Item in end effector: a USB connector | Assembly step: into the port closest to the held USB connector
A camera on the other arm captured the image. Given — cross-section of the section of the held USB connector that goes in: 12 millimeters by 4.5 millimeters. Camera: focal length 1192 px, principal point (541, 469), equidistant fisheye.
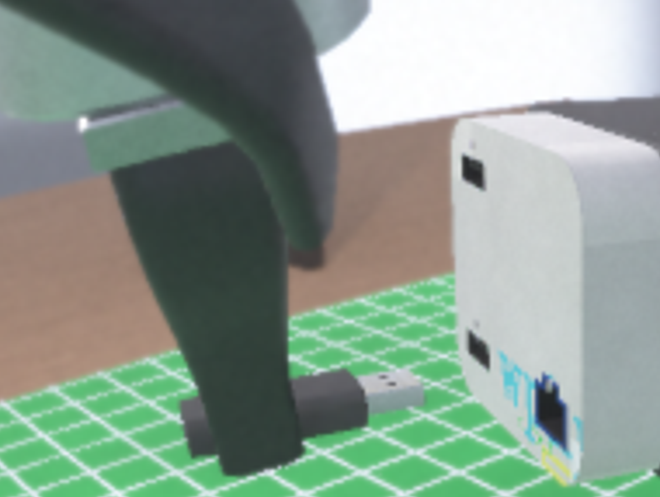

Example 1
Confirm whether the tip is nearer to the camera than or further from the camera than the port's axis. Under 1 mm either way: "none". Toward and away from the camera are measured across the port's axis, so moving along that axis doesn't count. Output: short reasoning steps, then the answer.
Tip at (416, 386), port at (478, 349)
Gap along the axis ≈ 12.6 mm
Pushed straight in, it lands at (476, 376)
Its miss has a component of 5.9 px further from the camera
Scale that way ≈ 1.54 px/mm
Offset = 5.9 / 1.54 = 3.8 mm
Answer: Further
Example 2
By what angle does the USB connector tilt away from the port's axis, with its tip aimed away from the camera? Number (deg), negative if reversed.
-1
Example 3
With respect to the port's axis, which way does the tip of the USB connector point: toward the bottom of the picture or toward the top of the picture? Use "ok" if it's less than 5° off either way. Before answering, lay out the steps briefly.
Tip at (416, 386)
30 mm back along its center line: (267, 413)
If it were straight, that would be at (267, 410)
The difference has a component of 2.9 px toward the bottom of the picture
At about 5.22 px/mm, that's 2.9 / 5.22 = 0.6 mm
Its rear end leans asin(0.6 / 30) = 1° that way, so its tip points toward the top of the picture
Answer: ok
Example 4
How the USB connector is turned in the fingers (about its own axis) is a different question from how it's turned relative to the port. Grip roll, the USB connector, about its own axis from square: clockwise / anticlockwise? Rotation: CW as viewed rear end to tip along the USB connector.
Anticlockwise
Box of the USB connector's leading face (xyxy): [407, 367, 426, 405]
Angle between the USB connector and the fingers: 84°
